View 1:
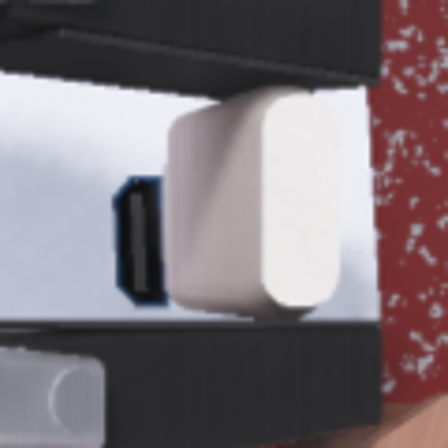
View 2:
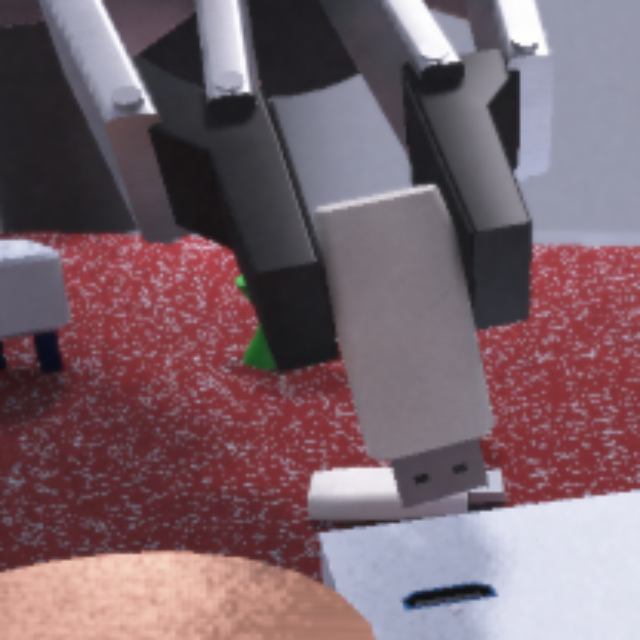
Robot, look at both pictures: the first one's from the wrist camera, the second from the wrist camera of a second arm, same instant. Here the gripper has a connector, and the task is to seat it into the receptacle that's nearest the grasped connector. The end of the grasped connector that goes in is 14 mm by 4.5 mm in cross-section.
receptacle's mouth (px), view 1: (140, 241)
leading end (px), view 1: (182, 213)
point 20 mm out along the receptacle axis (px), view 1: (186, 210)
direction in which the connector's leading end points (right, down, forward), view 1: [-0.36, -0.03, 0.93]
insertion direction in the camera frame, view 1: [-0.41, 0.13, 0.90]
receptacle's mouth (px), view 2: (448, 595)
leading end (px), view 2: (443, 493)
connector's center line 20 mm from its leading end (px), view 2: (416, 375)
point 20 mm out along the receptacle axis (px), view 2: (443, 484)
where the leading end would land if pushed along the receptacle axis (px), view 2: (447, 595)
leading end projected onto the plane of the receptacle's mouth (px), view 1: (140, 241)
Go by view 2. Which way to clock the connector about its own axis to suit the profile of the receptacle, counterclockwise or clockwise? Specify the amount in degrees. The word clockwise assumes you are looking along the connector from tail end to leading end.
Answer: 1 degree counterclockwise
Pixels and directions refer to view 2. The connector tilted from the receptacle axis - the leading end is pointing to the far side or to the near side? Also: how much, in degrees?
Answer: 1 degree to the near side
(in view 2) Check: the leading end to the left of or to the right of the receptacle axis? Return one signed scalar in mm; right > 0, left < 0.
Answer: -0.1
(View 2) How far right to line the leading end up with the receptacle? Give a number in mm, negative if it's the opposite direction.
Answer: +0.1
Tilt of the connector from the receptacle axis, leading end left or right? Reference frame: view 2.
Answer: right
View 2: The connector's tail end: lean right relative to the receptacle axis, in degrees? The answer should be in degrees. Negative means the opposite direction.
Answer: -9
